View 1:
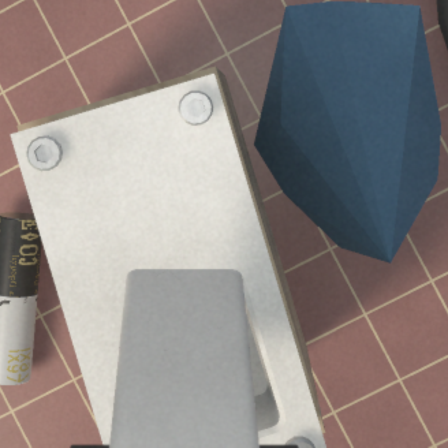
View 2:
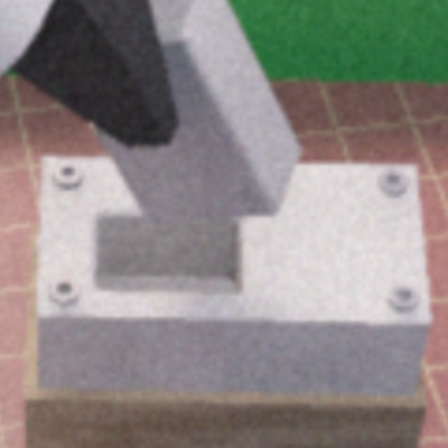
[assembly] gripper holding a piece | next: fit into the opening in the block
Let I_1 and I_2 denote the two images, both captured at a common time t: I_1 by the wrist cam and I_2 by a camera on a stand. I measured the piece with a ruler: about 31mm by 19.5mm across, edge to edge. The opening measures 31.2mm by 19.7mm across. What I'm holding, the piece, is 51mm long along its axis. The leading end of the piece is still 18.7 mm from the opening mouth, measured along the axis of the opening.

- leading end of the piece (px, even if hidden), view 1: [184, 338]
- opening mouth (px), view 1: [212, 363]
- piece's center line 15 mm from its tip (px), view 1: [184, 400]
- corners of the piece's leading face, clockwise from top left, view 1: [133, 270], [235, 270], [231, 400], [137, 400]
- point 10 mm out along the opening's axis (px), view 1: [214, 378]
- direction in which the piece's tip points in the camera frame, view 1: [0.00, -0.44, 0.90]
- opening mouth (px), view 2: [168, 252]
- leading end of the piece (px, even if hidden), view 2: [224, 188]
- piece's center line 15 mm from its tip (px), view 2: [197, 137]
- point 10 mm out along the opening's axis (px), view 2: [170, 223]
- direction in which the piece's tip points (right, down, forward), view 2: [0.38, 0.70, 0.61]
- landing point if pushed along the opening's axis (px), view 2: [219, 242]
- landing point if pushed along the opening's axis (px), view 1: [182, 315]
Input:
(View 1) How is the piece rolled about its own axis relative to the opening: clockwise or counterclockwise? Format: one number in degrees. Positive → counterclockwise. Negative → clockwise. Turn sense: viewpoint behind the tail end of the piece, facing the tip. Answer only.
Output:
-16
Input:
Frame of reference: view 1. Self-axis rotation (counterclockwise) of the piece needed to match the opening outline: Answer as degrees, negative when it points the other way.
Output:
16
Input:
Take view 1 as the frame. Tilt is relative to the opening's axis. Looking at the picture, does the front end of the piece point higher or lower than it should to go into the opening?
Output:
higher
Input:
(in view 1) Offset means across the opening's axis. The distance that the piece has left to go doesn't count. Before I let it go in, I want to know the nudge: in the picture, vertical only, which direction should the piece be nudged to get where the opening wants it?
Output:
Down
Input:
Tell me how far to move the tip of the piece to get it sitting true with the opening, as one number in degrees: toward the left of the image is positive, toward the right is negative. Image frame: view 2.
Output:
26°
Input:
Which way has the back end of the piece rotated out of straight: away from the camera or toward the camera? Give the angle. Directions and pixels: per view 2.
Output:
Away from the camera, 7°
